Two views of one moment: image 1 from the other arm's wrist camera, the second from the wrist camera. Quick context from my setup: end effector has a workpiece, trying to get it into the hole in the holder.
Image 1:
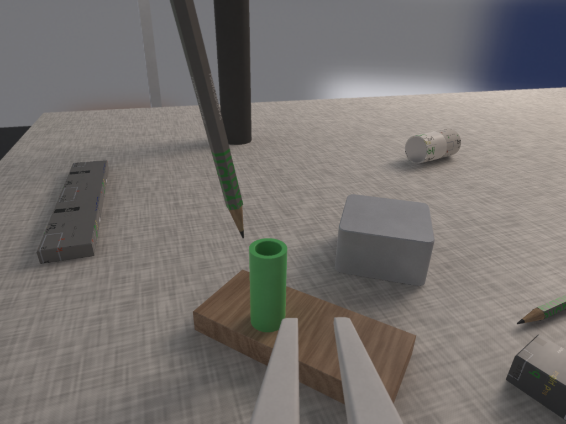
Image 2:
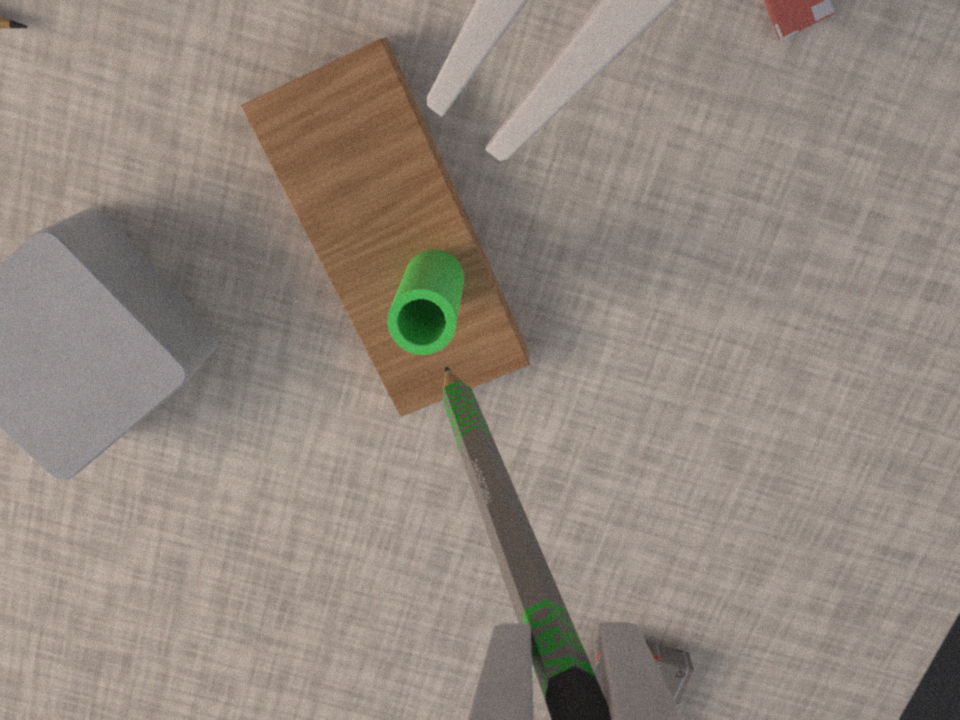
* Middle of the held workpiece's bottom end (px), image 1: (243, 237)
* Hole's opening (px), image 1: (268, 247)
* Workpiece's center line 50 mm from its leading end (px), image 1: (218, 140)
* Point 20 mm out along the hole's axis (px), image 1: (268, 209)
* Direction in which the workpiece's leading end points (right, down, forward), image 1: [0.15, 0.83, 0.54]
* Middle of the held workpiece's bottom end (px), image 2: (446, 367)
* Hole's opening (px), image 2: (421, 322)
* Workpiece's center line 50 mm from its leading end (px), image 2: (478, 451)
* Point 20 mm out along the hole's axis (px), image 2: (414, 348)
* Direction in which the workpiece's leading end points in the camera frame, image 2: [-0.17, -0.35, 0.92]
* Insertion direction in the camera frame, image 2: [0.03, -0.34, 0.94]
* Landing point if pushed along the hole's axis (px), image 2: (446, 365)
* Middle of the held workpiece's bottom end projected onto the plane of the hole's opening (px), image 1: (243, 240)

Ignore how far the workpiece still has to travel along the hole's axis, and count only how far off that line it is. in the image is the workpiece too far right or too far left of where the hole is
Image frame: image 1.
too far left

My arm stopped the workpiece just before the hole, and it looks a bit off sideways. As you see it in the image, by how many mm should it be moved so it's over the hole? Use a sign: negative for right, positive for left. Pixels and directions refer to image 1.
-12 mm

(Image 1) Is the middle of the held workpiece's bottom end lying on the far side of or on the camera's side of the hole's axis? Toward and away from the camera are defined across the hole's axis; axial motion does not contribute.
Far side

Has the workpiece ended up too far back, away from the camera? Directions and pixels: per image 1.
Yes

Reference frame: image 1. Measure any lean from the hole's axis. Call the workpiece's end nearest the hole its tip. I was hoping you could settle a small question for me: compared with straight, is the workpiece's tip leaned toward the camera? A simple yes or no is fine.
No

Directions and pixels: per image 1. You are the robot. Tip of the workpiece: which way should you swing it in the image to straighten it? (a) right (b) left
b

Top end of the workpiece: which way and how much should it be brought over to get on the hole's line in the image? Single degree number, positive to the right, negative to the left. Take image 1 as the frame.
10°
